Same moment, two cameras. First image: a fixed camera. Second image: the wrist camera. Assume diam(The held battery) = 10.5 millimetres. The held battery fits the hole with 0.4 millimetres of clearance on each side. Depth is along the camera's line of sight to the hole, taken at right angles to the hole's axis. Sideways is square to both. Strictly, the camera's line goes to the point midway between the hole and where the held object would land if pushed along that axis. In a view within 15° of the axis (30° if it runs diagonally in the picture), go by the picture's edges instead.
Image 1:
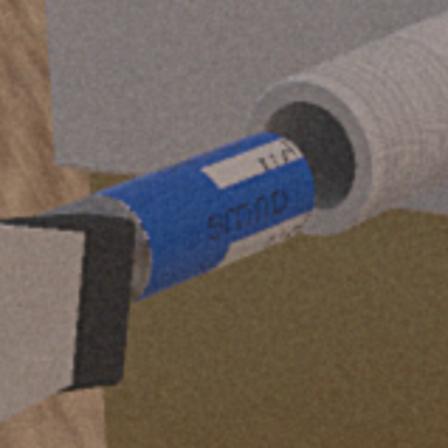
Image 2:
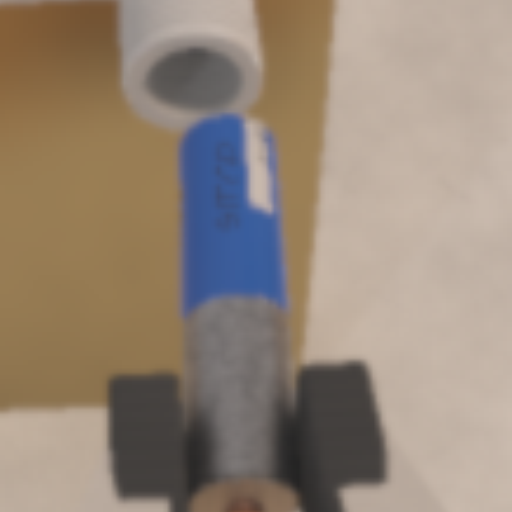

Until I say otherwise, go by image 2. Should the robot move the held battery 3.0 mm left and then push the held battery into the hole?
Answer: Not yet. Tilt the held battery's rear end 2.4 degrees right, pivoting on its tip. Then make that move, and slide it straight in.
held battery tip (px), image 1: (273, 185)
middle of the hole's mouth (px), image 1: (308, 157)
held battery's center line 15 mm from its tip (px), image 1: (172, 225)
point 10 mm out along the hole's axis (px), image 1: (248, 184)
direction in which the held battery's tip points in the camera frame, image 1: [0.50, -0.10, 0.86]
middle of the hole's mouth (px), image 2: (193, 84)
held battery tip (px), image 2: (227, 146)
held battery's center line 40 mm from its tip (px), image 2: (242, 467)
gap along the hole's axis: 9.9 mm
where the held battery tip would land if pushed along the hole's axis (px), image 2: (219, 81)
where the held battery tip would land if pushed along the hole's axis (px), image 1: (332, 157)
